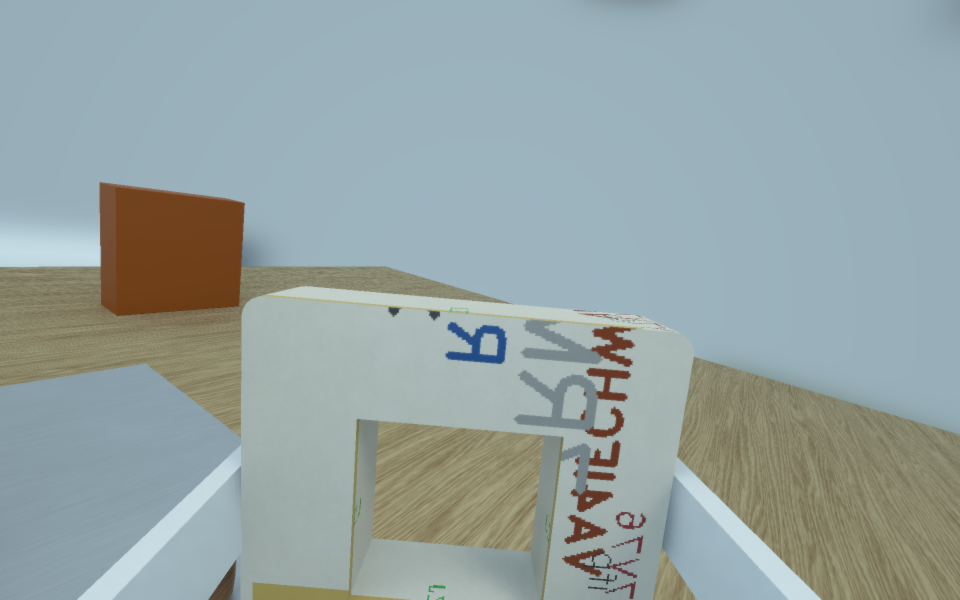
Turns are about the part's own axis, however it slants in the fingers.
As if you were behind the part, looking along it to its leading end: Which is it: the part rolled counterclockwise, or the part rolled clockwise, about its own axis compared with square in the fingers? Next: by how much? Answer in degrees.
4 deg clockwise
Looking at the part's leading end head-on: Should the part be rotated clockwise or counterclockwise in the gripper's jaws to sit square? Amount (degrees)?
4 deg clockwise
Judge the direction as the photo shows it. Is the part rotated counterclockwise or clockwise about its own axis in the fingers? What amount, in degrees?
4 deg clockwise
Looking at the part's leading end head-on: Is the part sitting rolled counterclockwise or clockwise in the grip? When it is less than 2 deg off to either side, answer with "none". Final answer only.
Counterclockwise
